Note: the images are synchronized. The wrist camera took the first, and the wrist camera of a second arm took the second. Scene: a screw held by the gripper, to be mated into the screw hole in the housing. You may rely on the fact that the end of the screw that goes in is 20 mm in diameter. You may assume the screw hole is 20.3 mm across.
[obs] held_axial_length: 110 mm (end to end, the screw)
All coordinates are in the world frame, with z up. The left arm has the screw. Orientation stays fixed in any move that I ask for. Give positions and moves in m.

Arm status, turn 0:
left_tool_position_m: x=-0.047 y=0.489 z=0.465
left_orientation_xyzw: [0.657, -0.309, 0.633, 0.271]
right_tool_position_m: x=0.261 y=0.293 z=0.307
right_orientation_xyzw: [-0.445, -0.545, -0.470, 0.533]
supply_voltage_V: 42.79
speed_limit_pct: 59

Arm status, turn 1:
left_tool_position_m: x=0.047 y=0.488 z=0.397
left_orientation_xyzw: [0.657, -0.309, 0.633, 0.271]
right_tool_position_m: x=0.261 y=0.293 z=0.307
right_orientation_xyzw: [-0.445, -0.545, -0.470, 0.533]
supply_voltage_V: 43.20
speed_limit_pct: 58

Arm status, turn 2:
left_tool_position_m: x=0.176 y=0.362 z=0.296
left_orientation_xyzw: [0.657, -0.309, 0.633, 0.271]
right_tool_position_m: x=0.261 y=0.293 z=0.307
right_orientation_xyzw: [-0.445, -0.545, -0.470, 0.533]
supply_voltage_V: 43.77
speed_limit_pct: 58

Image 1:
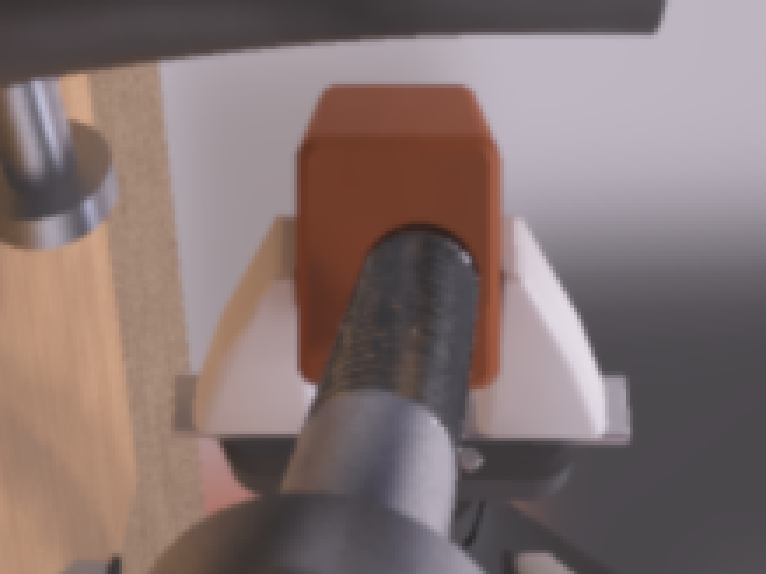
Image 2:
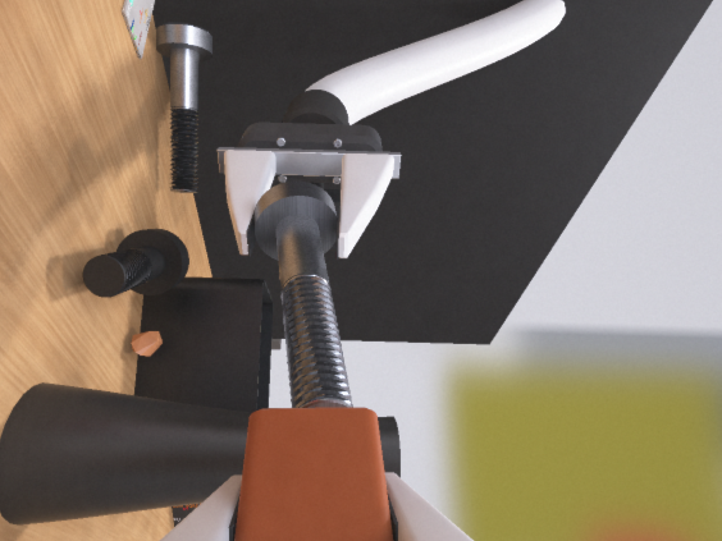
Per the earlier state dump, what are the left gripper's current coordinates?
x=0.176 y=0.362 z=0.296
